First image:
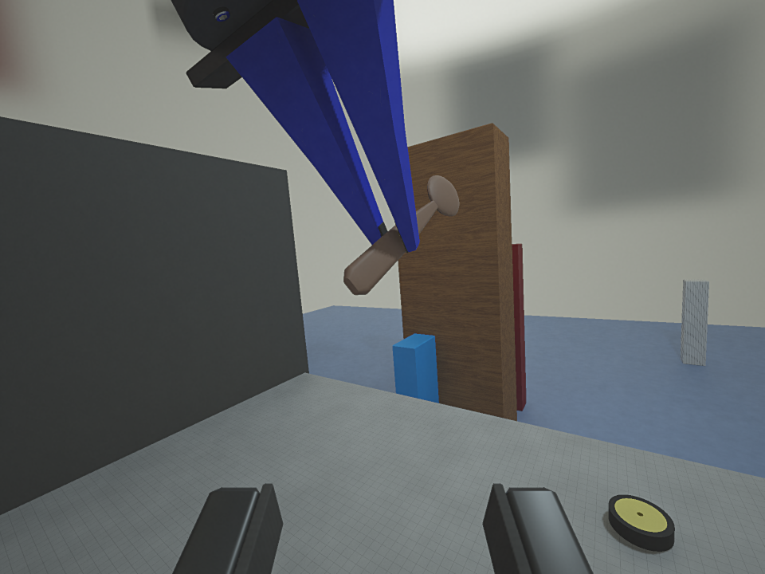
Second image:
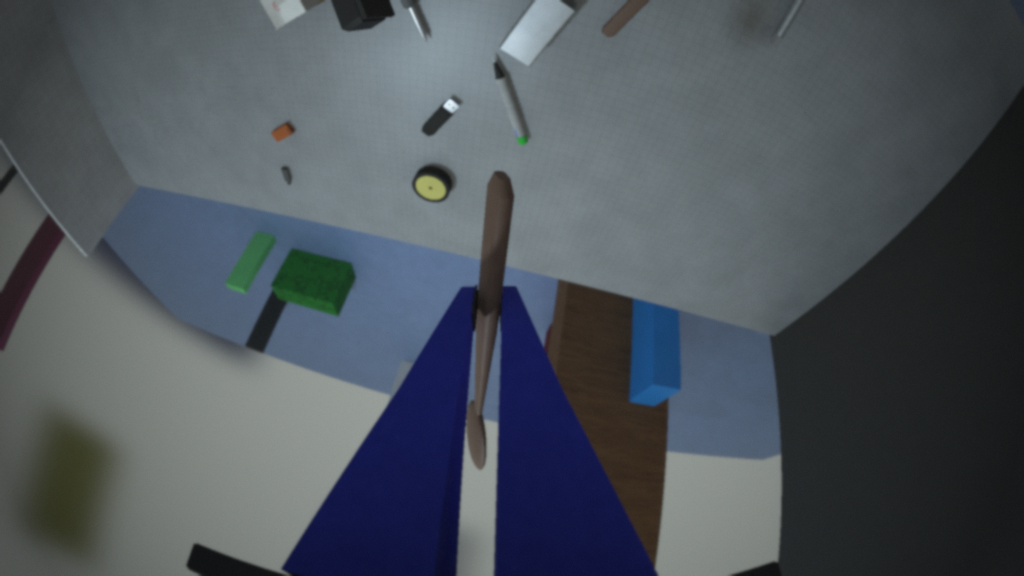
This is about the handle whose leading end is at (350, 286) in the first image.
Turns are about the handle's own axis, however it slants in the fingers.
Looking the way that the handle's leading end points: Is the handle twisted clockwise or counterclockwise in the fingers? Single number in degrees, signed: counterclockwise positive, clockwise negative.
-17
